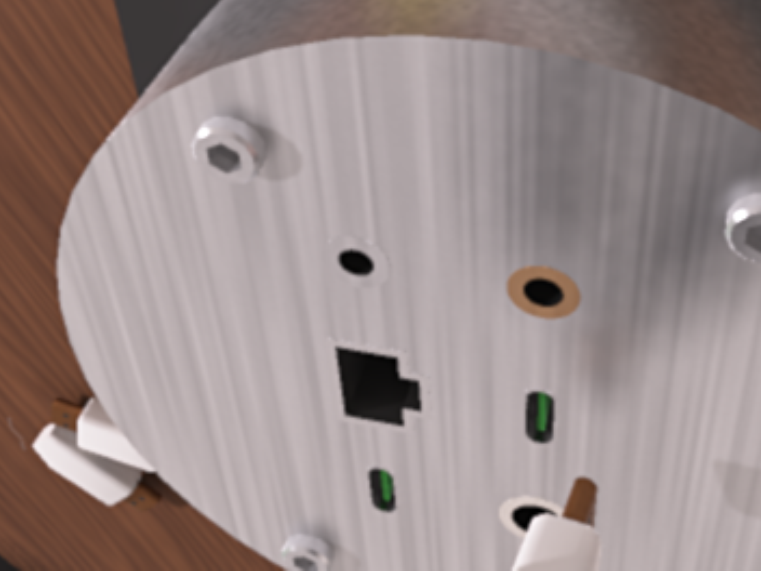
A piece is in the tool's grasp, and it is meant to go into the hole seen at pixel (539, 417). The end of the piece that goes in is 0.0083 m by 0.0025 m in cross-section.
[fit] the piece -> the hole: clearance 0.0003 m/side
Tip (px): (584, 506)
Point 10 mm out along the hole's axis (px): (521, 501)
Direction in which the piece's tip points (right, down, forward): [0.31, -0.37, 0.87]
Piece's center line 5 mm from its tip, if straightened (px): (576, 552)
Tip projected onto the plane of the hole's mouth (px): (594, 444)

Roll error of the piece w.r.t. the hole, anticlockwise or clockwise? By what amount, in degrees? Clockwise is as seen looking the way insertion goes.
1° anticlockwise

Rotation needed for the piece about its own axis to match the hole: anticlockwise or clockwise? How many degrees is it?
1° clockwise

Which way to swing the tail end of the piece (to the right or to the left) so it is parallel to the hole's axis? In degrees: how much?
8° right

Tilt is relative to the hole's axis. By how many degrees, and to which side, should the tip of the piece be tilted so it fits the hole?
8° to the left

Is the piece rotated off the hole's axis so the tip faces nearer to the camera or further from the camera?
Further

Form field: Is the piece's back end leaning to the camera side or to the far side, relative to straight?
The back end leans 11° to the camera side.

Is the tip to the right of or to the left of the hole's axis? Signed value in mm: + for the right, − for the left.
+6

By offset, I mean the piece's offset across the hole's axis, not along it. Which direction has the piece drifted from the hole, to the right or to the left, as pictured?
It has drifted to the right.

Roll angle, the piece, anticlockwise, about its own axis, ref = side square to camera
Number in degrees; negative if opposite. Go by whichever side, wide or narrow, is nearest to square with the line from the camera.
+10

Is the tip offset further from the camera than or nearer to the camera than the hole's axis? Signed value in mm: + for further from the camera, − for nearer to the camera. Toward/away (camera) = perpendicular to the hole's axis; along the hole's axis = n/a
+2

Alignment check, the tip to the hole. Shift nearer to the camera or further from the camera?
Nearer
